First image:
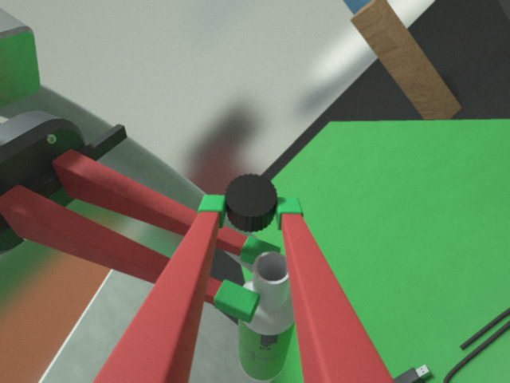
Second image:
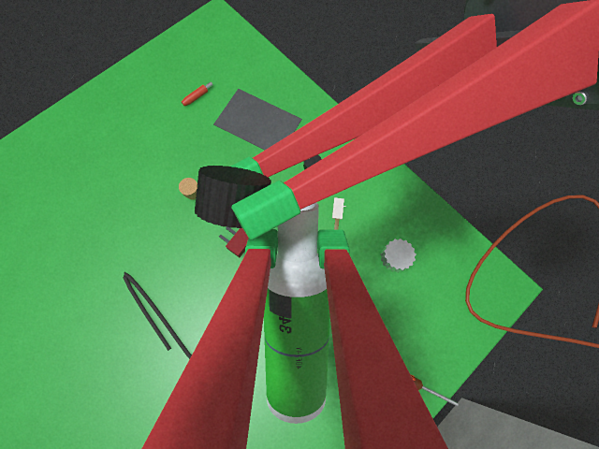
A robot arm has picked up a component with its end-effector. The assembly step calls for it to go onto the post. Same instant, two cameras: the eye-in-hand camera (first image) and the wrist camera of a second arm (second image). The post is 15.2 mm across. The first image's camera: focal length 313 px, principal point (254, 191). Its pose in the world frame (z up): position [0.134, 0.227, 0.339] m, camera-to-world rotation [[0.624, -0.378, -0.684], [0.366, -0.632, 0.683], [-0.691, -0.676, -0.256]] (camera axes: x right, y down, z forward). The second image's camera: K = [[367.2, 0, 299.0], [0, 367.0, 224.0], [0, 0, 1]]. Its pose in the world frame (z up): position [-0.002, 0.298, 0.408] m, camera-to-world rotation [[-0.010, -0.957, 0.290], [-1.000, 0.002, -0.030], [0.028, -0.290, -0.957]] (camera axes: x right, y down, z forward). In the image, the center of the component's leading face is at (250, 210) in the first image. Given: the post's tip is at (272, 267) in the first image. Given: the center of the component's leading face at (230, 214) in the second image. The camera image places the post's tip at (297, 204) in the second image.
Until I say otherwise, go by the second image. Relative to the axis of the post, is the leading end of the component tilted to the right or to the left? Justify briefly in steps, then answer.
Leading end at (230, 214)
10 mm back along its center line: (234, 184)
If it were straight, that would be at (228, 184)
The difference has a component of 6.3 px to the right
At about 3.34 px/mm, that's 6.3 / 3.34 = 1.9 mm
Its back end leans asin(1.9 / 10) = 11° that way, so its leading end points to the left
Final answer: left
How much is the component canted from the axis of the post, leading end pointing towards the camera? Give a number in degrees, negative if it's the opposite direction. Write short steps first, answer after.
If it were straight, the component would be seen about 68° from end-on
It's seen about 70° from end-on
Its back end leans 70 - 68 = 2° further from the camera, so its leading end points nearer to the camera
Final answer: 2
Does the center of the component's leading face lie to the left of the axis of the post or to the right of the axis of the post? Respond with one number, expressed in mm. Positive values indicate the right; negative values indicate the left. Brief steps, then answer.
Leading end at (230, 214), post at (297, 204)
Gap along the axis ≈ 3.2 mm
Pushed straight on, it lands at (230, 224)
Its miss has a component of 67.3 px to the left
Scale that way ≈ 2.95 px/mm
Offset = 67.3 / 2.95 = 22.8 mm
Final answer: -22.8
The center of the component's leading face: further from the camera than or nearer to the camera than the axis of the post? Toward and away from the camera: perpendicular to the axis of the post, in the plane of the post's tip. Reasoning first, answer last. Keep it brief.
The second image: leading end at (230, 214), post at (297, 204)
The first image: leading end at (250, 210), post at (272, 267)
Let g be the gap along the axis, d the offset away from the second image's camera, and s the offset to the right in the second image
s ≈ -22.8 mm
In the second image it looks -3.4 mm out along the axis: 0.94 g + 0.35 d + 0.03 s = -3.4
In the first image it looks -12.4 mm across the axis (right is positive): 0.99 d - 0.17 s = -12.4
Solving: g = 3.2 mm, d = -16.4 mm
Final answer: nearer
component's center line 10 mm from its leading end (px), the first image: (251, 198)
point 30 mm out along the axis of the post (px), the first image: (278, 215)
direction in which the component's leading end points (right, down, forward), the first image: [-0.02, 0.58, 0.82]
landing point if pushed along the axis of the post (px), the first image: (250, 215)
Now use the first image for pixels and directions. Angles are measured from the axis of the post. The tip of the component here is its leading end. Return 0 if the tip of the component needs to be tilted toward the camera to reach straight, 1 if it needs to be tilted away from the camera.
0
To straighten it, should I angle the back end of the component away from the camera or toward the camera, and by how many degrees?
Away from the camera, 11 degrees
